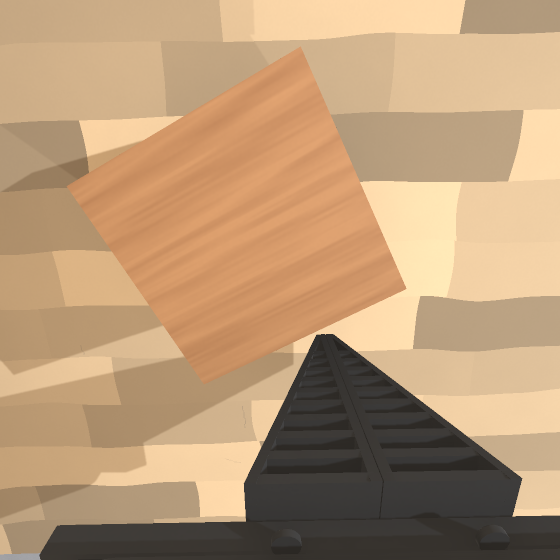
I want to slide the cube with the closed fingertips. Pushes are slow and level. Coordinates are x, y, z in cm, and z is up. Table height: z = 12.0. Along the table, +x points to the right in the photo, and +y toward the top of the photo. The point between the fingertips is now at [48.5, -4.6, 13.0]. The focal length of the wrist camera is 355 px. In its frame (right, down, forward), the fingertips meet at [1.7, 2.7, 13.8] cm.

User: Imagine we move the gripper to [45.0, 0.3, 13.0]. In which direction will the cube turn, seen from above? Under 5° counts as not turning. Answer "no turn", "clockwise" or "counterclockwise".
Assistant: clockwise

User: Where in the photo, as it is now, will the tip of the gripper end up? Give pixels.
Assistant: [227, 224]

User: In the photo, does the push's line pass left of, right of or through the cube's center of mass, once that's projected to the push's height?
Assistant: Left of it
